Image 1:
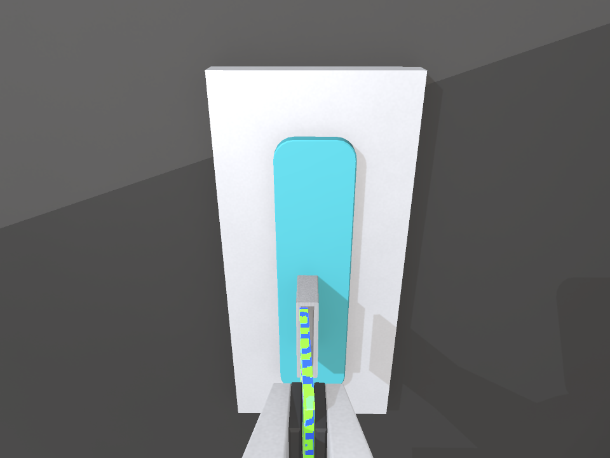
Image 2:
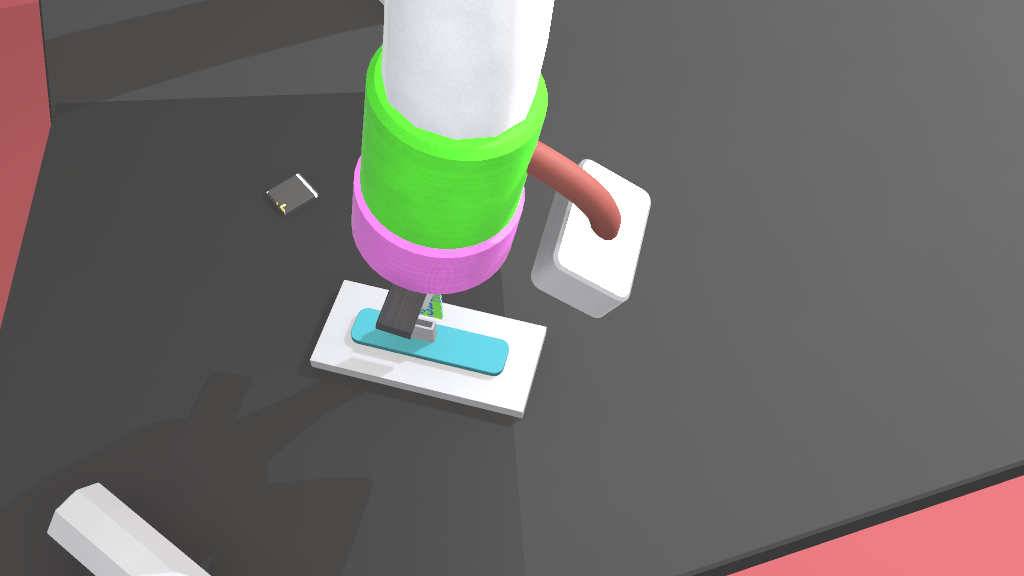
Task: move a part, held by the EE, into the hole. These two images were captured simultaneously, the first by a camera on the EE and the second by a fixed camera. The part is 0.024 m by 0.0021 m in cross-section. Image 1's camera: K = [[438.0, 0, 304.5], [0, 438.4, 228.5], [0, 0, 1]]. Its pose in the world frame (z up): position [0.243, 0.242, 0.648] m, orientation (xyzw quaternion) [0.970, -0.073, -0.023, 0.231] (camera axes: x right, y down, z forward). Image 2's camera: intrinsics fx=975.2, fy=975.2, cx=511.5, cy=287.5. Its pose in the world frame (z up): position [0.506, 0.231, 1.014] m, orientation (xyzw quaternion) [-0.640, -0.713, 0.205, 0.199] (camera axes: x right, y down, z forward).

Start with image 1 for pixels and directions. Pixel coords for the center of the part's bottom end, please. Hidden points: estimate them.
(303, 343)
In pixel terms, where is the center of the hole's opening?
(307, 341)
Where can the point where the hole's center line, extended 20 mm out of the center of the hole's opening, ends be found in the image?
(306, 396)
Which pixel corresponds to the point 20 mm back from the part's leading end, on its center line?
(306, 404)
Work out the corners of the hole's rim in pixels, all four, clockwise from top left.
(300, 306), (314, 306), (313, 374), (301, 374)
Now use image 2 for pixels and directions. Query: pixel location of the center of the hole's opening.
(410, 319)
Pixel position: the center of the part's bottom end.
(421, 313)
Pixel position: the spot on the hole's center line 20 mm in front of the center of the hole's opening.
(407, 300)
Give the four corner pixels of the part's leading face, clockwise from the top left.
(401, 306), (443, 316), (442, 319), (400, 309)
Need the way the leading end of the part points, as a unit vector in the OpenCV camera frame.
[-0.01, 0.51, 0.86]
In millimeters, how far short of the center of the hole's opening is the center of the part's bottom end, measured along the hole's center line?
8.8 mm
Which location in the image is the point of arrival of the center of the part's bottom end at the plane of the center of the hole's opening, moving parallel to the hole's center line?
(422, 321)
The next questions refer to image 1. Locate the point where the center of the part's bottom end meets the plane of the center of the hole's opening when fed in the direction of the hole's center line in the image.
(304, 322)
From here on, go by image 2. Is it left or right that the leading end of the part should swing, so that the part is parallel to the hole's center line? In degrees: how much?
0.9 degrees left
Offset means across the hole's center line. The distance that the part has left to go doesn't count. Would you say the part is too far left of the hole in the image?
No
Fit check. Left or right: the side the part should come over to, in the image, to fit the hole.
Left
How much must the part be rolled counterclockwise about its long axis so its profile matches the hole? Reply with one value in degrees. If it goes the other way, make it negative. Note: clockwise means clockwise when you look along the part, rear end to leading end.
0.0
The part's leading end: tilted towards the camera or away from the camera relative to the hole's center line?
Away
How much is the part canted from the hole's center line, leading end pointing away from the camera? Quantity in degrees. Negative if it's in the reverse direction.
2.6
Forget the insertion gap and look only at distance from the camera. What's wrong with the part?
Too close to the camera.
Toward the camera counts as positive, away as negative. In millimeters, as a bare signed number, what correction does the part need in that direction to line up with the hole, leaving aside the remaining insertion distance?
-2.0
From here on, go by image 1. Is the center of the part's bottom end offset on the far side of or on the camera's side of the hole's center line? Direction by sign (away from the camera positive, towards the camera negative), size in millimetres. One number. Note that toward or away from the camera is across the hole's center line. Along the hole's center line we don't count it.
-7.1
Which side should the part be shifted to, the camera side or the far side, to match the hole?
The far side, 7.1 mm.
